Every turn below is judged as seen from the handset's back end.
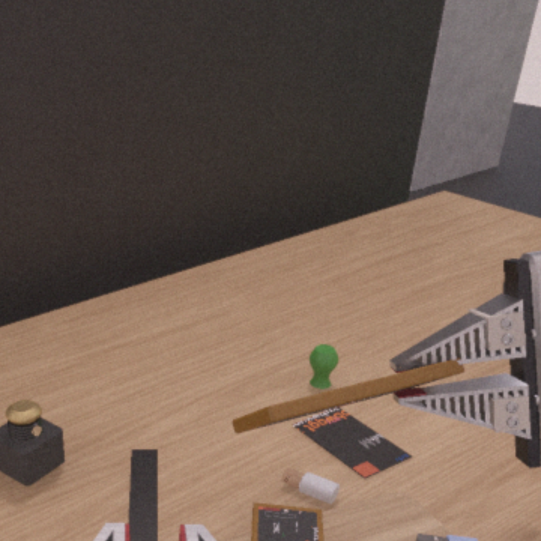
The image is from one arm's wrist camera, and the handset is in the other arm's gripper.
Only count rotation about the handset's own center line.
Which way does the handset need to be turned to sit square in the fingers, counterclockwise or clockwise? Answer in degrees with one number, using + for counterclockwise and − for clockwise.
20
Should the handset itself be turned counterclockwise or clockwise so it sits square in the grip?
Counterclockwise
